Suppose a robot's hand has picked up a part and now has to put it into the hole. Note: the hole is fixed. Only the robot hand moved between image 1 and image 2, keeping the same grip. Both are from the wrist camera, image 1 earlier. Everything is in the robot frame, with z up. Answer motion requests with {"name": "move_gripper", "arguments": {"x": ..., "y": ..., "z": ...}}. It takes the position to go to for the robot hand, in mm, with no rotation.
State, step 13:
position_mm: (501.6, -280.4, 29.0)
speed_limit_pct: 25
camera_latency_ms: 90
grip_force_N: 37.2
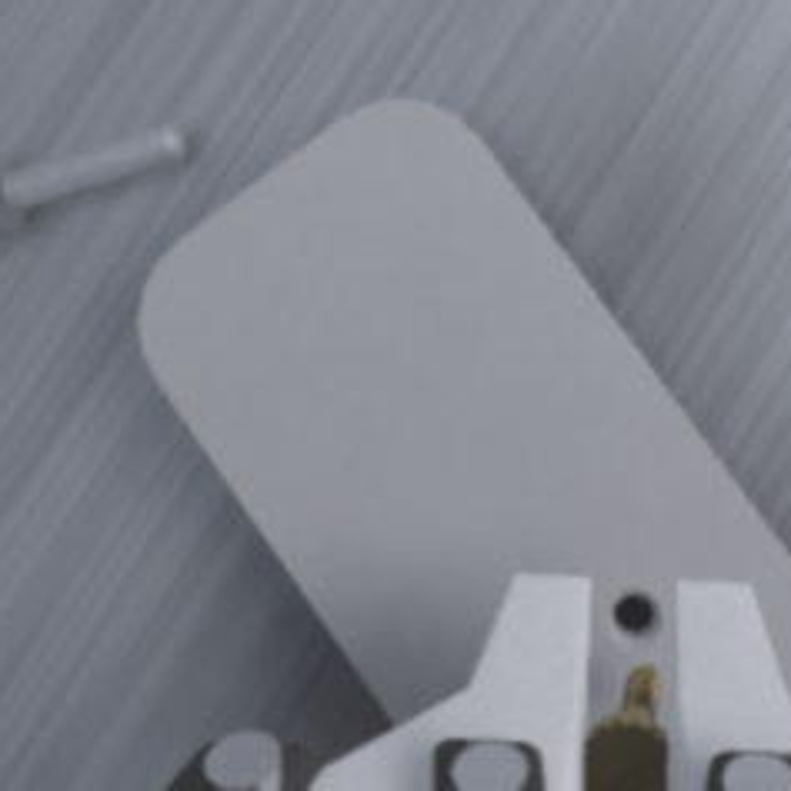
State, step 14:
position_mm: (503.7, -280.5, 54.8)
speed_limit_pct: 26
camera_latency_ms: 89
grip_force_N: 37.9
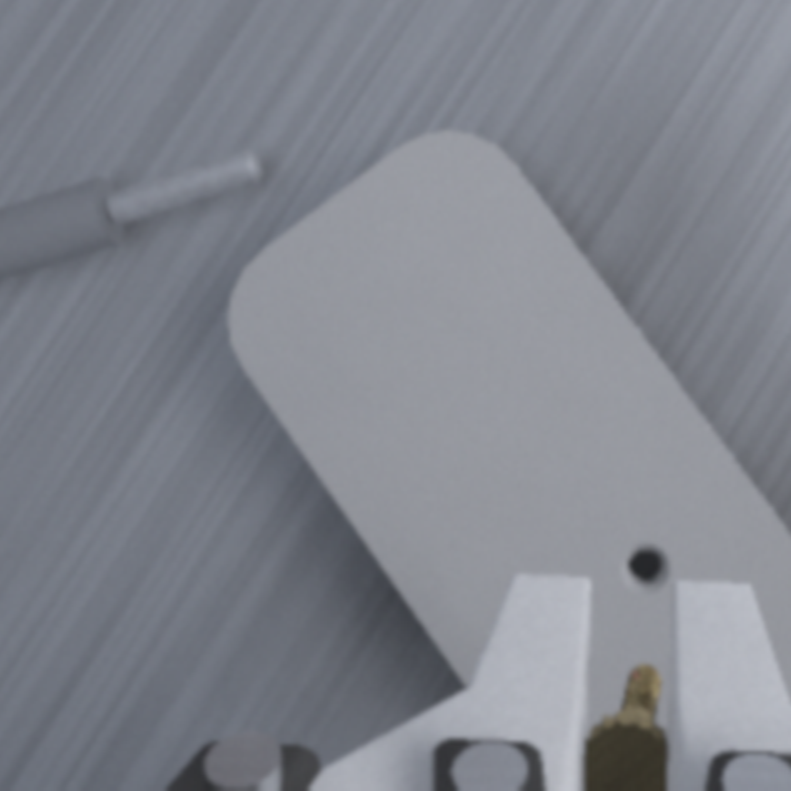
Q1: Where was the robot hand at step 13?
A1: (501.6, -280.4, 29.0)

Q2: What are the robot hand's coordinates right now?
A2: (503.7, -280.5, 54.8)
